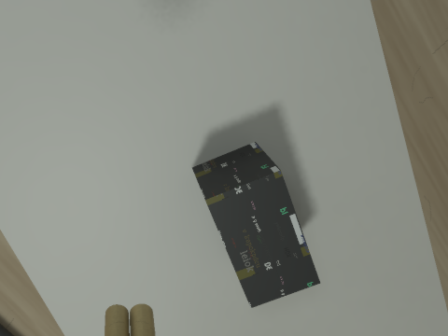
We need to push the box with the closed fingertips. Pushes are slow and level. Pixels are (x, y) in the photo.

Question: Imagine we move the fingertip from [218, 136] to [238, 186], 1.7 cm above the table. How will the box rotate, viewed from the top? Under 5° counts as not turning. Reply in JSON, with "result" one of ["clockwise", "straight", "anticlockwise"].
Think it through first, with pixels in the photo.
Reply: In the photo, it goes mostly down.
The center of mass is at [253, 222]. Projected to the push's height, it's at [250, 217].
The push's line passes through the center of mass.
Pushing down, through the center of mass, slides it with almost no turn.
Answer: {"result": "straight"}
